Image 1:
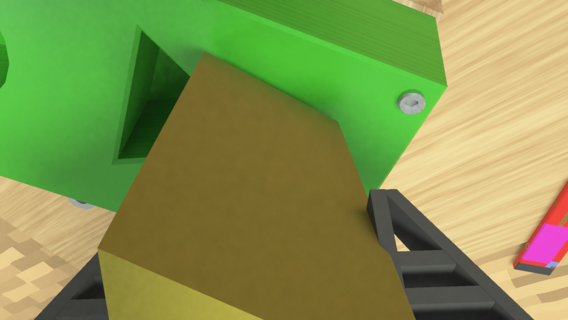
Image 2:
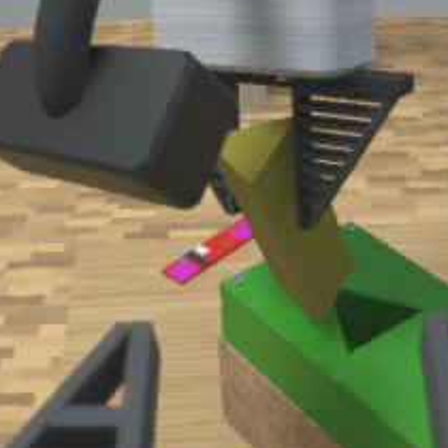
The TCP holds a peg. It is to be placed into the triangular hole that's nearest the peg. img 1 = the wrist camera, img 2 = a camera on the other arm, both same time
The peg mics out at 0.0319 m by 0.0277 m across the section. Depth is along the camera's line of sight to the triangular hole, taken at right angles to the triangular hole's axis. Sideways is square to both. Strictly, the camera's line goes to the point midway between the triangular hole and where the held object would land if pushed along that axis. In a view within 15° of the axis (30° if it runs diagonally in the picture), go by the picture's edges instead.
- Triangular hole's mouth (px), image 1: (174, 120)
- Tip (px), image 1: (252, 124)
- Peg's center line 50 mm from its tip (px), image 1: (244, 241)
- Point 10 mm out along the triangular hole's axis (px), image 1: (162, 147)
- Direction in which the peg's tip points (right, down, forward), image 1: [-0.03, -0.37, 0.93]
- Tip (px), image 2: (315, 291)
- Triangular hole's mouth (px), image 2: (366, 314)
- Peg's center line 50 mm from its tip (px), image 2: (277, 204)
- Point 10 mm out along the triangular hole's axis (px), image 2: (368, 294)
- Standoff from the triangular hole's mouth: 0.006 m
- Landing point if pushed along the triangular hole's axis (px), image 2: (315, 303)
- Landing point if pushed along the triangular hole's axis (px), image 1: (257, 107)
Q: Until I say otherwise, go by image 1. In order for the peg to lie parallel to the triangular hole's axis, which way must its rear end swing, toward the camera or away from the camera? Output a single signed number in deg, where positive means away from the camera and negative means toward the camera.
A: 21
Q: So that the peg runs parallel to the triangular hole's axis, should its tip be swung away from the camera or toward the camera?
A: Toward
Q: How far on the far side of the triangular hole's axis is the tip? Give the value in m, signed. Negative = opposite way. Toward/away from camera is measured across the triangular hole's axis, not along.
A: -0.012
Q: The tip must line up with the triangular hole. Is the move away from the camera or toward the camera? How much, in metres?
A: Away, 0.012 m
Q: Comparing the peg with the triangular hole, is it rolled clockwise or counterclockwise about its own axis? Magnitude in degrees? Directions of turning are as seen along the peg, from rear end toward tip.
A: Counterclockwise, 21°
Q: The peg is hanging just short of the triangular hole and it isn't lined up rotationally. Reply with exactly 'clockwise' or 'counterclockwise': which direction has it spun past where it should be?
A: counterclockwise
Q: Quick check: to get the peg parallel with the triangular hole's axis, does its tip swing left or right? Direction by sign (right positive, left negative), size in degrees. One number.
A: 1
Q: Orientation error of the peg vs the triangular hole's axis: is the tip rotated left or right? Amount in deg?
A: Left, 1°
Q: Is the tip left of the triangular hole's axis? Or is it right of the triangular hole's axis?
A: Right
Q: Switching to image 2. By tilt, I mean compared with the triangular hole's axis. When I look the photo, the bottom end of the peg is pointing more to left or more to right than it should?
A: right
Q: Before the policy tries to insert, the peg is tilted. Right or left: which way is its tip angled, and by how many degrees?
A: Right, 16 degrees
